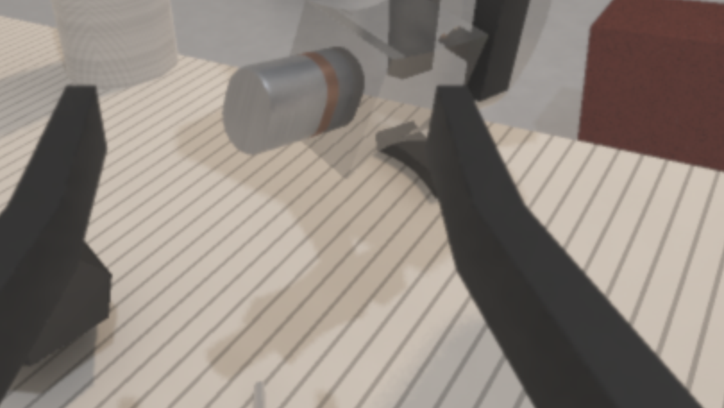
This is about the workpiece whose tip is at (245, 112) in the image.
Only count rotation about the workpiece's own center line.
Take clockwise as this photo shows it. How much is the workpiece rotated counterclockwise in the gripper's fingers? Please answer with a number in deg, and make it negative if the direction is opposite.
-17
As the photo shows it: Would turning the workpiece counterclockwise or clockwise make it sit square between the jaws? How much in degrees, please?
17° counterclockwise
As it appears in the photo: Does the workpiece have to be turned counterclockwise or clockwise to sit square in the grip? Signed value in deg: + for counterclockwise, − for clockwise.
17
